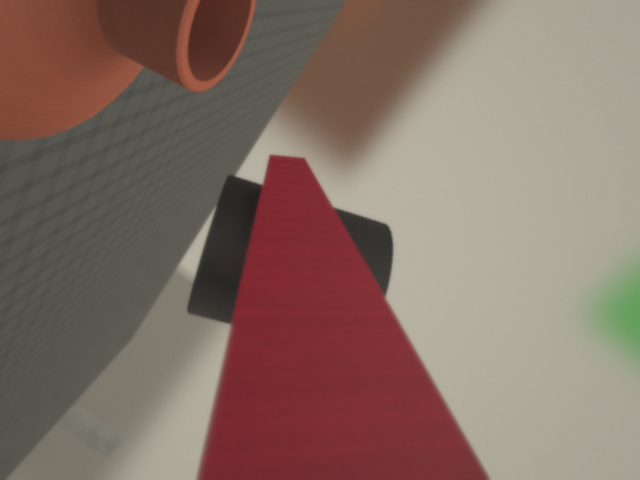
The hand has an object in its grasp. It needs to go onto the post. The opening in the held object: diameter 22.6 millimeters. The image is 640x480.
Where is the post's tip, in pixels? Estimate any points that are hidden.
[221, 25]

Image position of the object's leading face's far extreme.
[213, 235]

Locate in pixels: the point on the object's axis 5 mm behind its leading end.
[235, 250]

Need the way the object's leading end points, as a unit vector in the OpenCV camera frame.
[-0.94, -0.28, -0.18]

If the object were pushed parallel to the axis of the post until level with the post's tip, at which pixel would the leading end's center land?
[155, 214]

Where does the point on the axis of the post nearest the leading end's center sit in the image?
[284, 57]

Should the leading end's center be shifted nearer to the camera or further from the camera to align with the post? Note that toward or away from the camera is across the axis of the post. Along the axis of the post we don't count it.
Nearer

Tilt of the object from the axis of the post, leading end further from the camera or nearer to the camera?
Nearer

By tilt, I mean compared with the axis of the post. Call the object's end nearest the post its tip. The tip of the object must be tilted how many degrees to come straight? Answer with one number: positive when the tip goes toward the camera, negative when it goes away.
-15°

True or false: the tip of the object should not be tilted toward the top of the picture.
False

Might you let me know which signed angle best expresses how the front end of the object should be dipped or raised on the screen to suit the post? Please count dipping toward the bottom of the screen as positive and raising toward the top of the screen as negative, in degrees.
-10°

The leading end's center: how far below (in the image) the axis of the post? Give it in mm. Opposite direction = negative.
32.7

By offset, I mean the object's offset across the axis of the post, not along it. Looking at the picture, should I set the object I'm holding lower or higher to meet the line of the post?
higher
